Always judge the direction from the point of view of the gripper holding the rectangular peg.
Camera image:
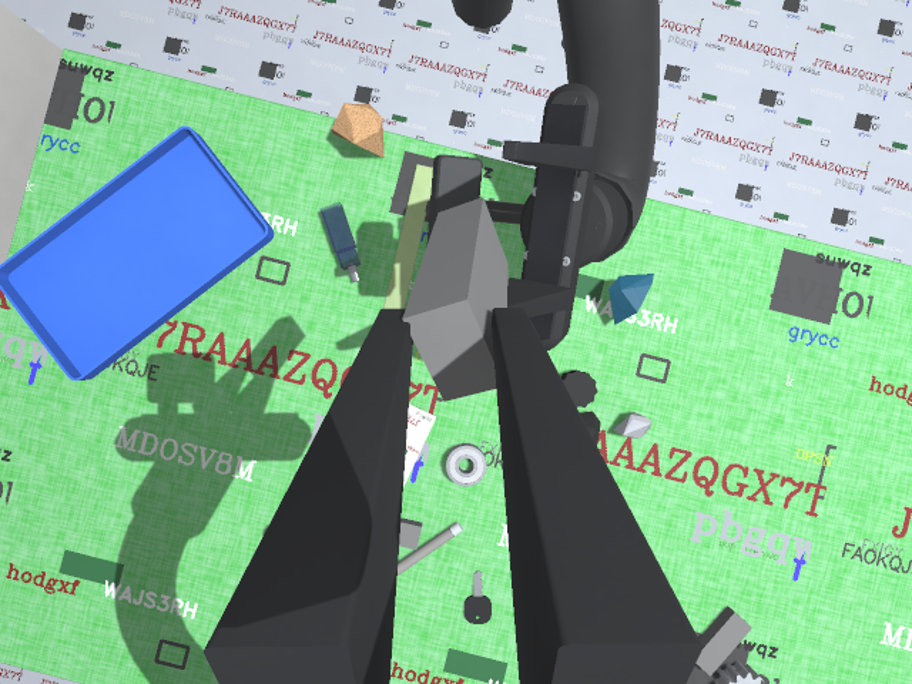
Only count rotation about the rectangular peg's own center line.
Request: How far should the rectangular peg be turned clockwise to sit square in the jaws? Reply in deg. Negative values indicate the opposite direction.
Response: 21
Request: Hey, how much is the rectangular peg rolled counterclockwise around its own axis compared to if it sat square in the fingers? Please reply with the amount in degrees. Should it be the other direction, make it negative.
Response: 21
